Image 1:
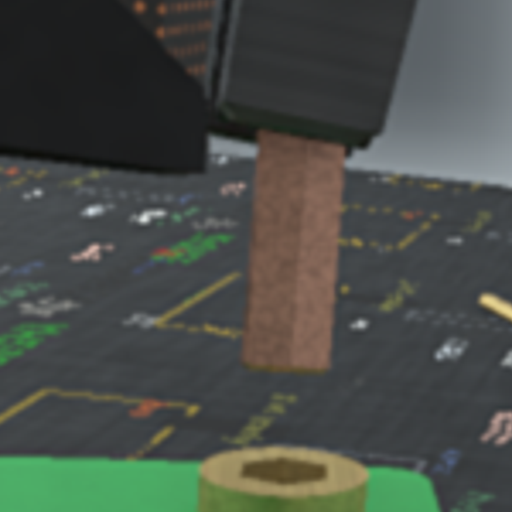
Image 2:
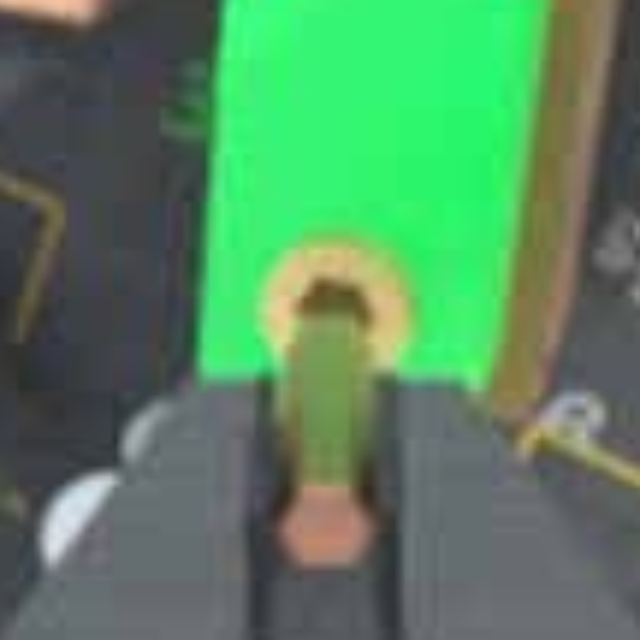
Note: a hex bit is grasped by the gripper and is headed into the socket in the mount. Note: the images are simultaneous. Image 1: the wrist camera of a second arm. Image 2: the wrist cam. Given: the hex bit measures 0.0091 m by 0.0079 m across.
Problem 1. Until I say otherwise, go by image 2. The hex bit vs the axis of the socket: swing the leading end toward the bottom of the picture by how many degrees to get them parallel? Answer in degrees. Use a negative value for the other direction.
2
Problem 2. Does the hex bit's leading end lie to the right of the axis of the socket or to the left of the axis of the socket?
Right
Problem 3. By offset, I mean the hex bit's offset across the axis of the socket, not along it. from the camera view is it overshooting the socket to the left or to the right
to the right
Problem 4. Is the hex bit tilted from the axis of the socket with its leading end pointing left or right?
Left
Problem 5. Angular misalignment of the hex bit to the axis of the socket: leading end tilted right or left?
Left
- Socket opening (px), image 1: (284, 471)
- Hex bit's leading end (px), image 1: (284, 371)
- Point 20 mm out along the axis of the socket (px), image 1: (298, 272)
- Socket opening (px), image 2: (334, 315)
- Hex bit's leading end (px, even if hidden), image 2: (330, 347)
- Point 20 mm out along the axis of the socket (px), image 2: (285, 390)
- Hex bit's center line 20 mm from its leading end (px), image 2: (328, 440)
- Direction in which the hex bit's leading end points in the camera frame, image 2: [0.00, -0.49, 0.87]
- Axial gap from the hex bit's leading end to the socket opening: 0.0096 m
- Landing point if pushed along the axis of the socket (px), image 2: (352, 313)
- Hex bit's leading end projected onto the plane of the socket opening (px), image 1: (277, 465)
